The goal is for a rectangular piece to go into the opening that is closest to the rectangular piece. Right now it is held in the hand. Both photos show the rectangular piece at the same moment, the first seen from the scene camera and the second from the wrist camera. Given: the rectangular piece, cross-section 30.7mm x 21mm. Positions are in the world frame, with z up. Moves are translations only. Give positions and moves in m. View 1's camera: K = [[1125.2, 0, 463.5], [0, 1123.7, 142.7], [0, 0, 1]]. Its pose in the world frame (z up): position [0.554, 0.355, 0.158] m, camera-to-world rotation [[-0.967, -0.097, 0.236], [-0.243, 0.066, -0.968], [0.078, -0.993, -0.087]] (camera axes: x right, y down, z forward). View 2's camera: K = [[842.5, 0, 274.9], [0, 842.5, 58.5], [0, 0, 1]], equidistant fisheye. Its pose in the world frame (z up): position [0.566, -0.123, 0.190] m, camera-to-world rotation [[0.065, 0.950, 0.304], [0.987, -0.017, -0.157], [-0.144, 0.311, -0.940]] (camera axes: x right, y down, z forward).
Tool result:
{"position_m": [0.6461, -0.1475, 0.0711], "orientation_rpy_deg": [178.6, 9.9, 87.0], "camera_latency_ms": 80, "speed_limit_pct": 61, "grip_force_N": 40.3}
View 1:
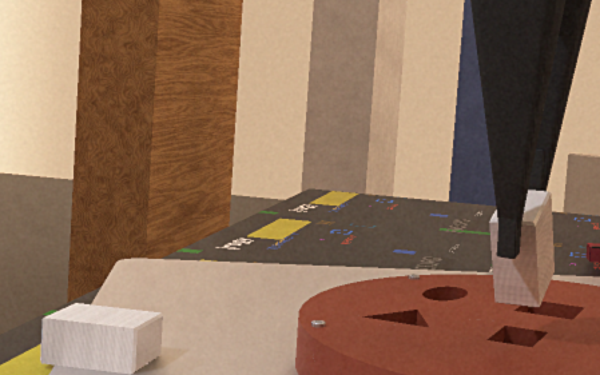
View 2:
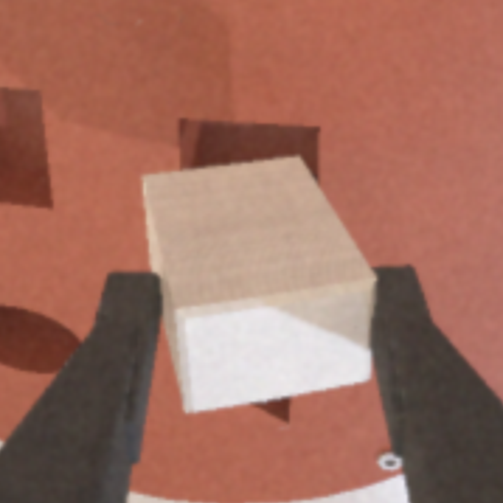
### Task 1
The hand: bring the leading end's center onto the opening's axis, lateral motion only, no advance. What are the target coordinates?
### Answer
[0.6475, -0.1465, 0.0711]

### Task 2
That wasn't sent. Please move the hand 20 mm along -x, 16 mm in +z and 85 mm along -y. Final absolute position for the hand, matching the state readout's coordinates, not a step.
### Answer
[0.6261, -0.2325, 0.0871]
